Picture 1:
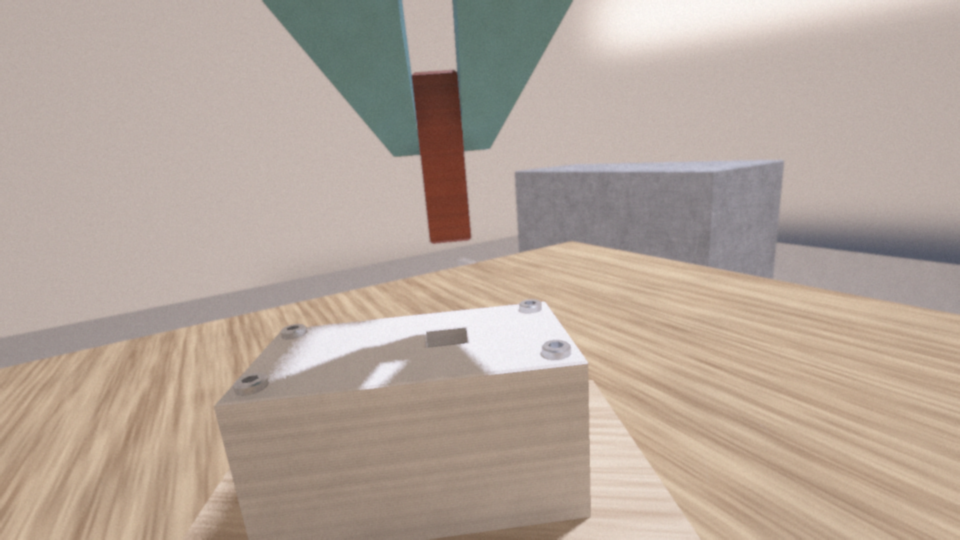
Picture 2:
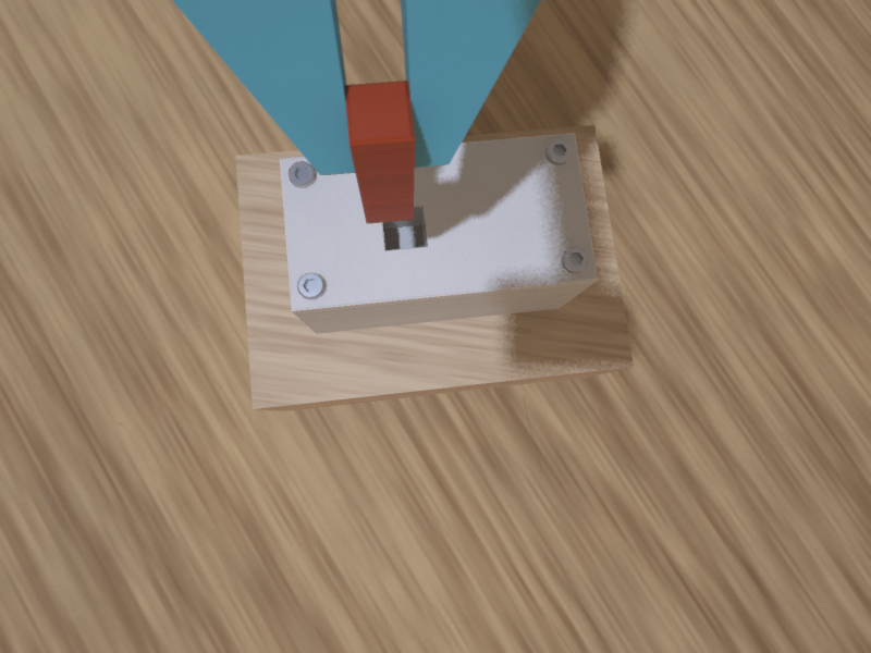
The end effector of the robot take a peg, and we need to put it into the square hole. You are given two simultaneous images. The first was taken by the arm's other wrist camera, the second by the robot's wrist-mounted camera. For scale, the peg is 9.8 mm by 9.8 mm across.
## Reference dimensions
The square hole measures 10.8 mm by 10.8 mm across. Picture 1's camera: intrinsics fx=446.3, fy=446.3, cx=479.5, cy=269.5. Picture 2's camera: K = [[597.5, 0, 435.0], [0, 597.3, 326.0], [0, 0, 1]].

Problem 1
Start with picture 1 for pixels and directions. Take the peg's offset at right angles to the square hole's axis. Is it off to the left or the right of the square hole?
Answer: right
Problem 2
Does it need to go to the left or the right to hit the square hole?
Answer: left
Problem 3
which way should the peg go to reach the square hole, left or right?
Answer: left
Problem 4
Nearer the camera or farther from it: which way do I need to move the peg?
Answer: Nearer the camera.
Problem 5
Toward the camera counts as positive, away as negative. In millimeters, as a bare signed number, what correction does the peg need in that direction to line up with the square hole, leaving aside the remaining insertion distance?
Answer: 1.8
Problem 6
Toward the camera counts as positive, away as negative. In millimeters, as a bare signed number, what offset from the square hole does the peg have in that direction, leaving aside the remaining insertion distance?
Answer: -1.8
